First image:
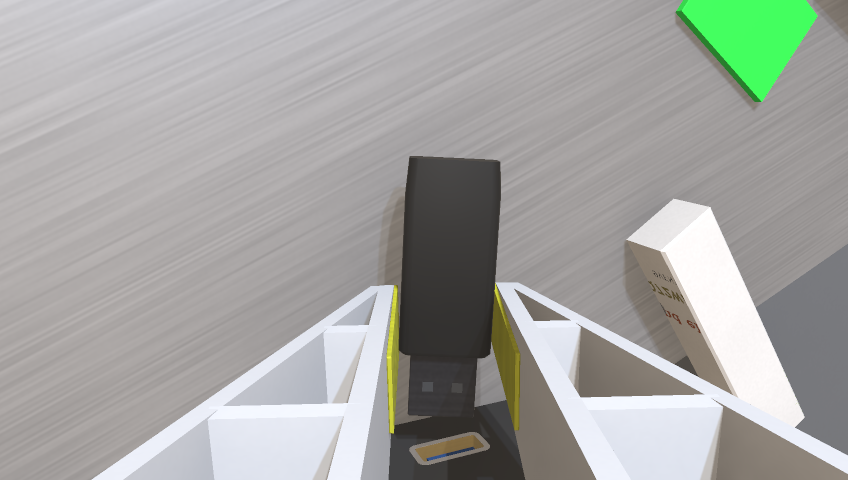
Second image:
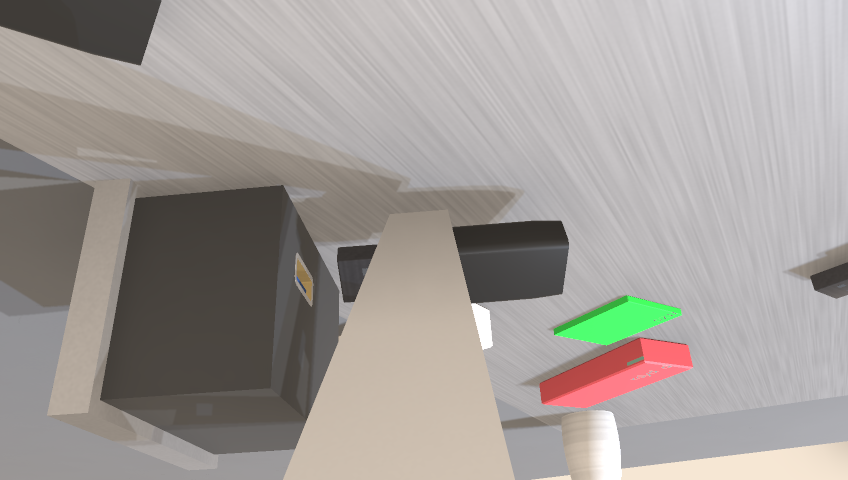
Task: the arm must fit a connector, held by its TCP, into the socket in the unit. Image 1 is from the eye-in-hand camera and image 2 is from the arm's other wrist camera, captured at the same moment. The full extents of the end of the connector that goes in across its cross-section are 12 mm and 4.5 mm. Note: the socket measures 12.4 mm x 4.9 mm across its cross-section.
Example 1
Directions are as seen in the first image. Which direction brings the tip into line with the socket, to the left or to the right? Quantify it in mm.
2 mm right

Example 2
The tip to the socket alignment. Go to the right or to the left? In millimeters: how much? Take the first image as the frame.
2 mm right

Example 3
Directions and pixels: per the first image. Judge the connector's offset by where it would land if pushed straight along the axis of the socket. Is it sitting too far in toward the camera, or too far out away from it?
Too far in toward the camera

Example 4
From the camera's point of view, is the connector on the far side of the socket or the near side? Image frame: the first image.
The near side

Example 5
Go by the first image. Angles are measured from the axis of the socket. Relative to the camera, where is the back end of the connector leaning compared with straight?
Away from the camera

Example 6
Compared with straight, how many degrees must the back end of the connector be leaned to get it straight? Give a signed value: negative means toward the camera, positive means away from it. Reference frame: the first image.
-4.6°

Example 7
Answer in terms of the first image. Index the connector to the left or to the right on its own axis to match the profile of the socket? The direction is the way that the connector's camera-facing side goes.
right

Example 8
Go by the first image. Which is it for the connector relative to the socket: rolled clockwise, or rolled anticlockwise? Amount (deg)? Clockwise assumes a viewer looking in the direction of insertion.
21.8° clockwise
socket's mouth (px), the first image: (449, 447)
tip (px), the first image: (440, 412)
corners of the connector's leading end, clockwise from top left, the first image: (407, 405), (471, 408), (473, 418), (407, 415)
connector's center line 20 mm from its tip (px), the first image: (446, 306)
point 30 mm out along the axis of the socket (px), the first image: (447, 296)
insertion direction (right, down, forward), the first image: [0.02, 0.97, 0.25]
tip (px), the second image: (340, 275)
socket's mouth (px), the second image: (304, 280)
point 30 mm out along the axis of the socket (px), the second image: (446, 269)
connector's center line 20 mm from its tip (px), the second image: (436, 267)
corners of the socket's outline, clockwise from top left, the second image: (297, 257), (311, 281), (311, 302), (296, 279)
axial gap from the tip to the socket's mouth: 8 mm
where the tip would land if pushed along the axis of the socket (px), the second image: (301, 278)
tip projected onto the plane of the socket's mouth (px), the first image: (441, 451)
